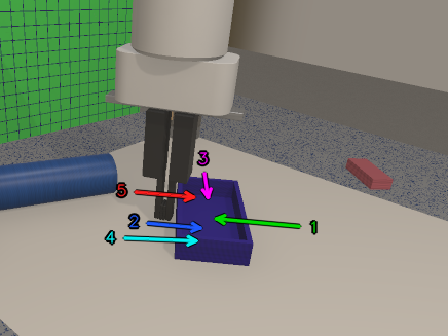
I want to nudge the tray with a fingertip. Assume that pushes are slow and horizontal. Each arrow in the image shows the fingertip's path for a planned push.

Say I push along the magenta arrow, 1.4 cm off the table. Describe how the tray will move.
It slides along with almost no turn.
